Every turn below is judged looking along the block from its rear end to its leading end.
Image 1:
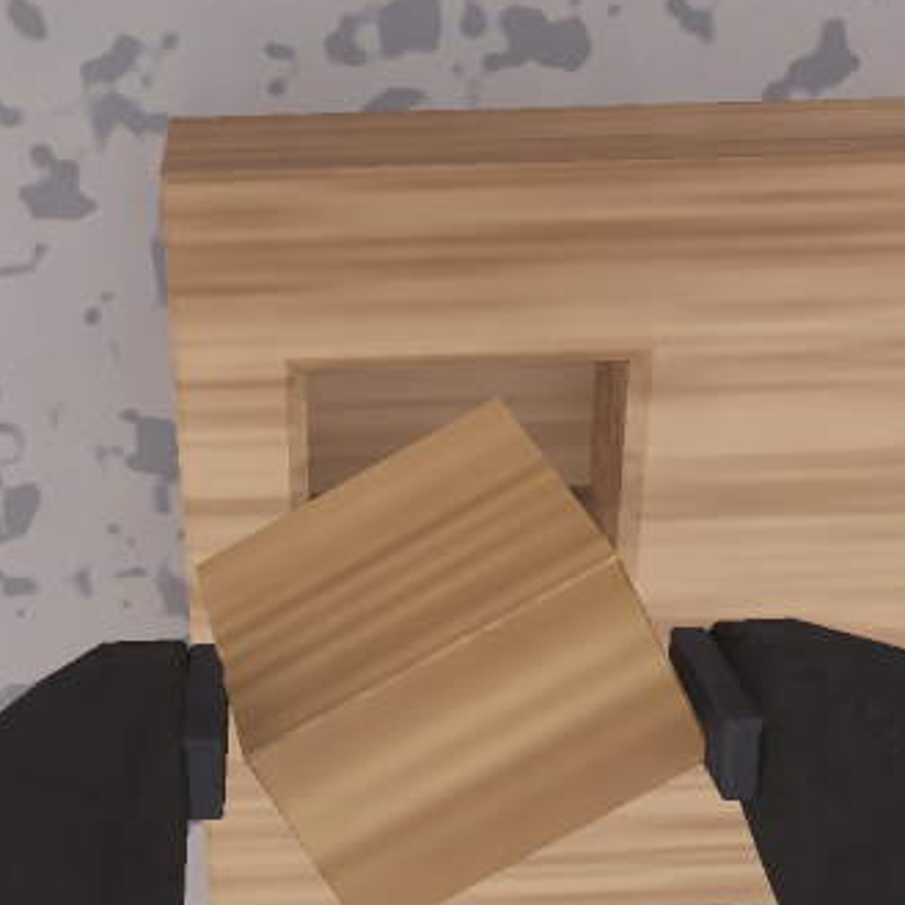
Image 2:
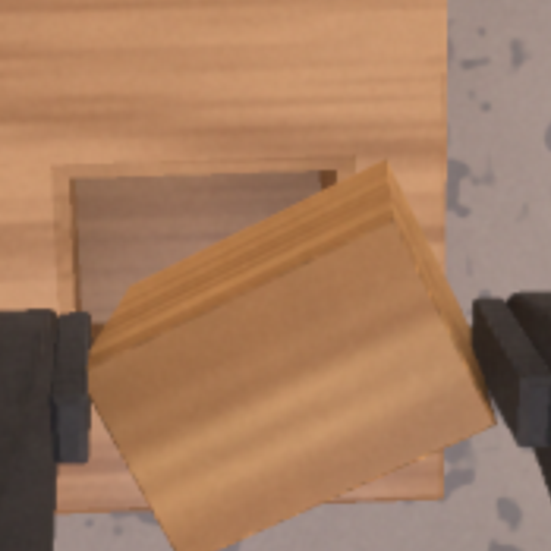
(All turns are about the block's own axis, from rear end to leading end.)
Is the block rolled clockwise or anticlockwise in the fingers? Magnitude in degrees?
26° anticlockwise
